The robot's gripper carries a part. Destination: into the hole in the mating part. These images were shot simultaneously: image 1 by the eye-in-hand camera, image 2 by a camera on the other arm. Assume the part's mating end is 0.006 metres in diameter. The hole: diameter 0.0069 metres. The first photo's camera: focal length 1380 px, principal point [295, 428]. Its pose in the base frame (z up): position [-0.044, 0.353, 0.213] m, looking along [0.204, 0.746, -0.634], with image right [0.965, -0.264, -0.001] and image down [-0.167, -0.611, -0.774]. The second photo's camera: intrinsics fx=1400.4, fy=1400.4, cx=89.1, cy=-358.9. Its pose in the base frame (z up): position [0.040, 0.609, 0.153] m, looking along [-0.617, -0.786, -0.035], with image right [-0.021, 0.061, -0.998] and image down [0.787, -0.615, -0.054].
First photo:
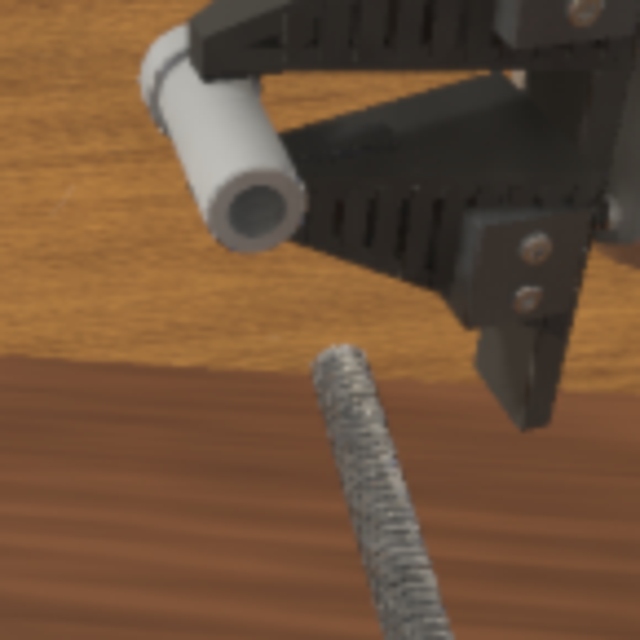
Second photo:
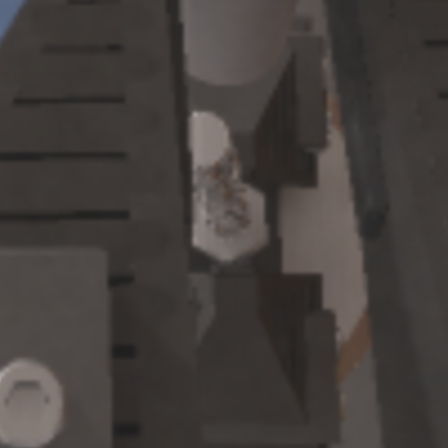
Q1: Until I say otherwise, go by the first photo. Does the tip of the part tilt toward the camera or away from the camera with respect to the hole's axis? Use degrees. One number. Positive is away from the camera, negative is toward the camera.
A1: -7
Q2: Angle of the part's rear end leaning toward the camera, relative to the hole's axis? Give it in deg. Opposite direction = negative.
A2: -7
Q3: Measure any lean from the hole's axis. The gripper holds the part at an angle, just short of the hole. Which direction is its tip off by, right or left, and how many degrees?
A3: Right, 6 degrees
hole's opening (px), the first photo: [257, 211]
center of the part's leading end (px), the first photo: [338, 363]
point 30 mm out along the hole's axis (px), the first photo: [332, 379]
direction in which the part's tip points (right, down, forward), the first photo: [-0.20, -0.77, 0.61]
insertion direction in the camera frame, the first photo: [-0.26, -0.65, 0.71]
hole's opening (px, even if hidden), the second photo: [223, 25]
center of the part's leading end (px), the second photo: [204, 139]
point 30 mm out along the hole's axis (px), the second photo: [202, 134]
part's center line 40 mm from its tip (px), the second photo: [229, 222]
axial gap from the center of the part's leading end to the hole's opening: 27.7 mm
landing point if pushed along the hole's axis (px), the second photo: [224, 38]
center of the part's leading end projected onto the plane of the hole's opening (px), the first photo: [268, 210]
